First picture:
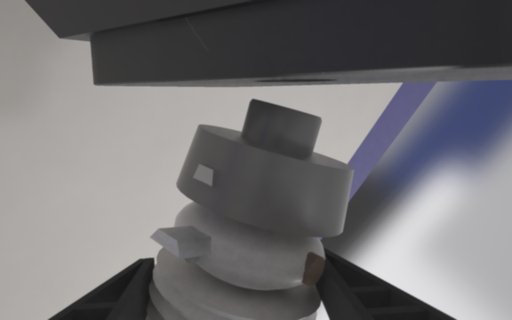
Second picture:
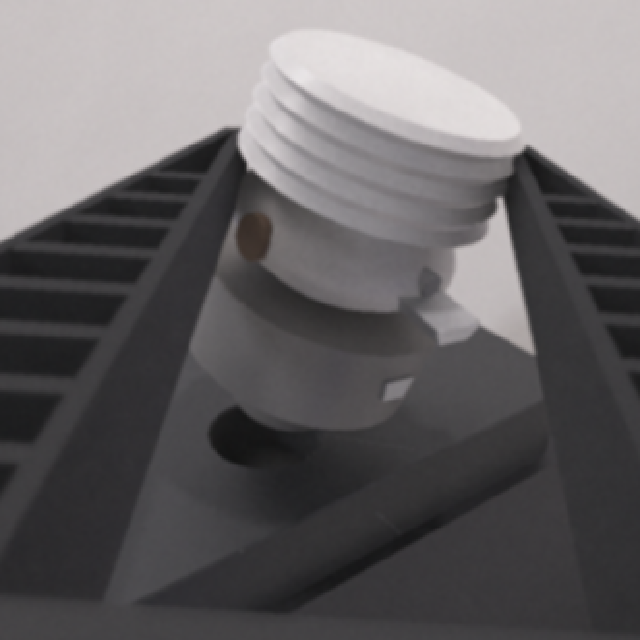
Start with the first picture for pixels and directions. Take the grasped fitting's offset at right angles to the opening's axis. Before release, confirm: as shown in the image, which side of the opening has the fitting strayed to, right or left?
Left
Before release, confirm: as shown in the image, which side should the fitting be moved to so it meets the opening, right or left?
Right
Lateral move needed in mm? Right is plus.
2.1 mm
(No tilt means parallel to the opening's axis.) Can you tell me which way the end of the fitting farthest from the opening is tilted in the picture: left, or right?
Left
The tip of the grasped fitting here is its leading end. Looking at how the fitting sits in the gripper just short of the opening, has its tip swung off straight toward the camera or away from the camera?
Its tip has swung 3° away from the camera.
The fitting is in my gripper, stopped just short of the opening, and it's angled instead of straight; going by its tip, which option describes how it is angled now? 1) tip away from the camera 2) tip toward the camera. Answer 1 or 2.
1
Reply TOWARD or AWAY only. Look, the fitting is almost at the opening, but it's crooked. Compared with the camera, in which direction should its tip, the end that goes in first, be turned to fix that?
TOWARD
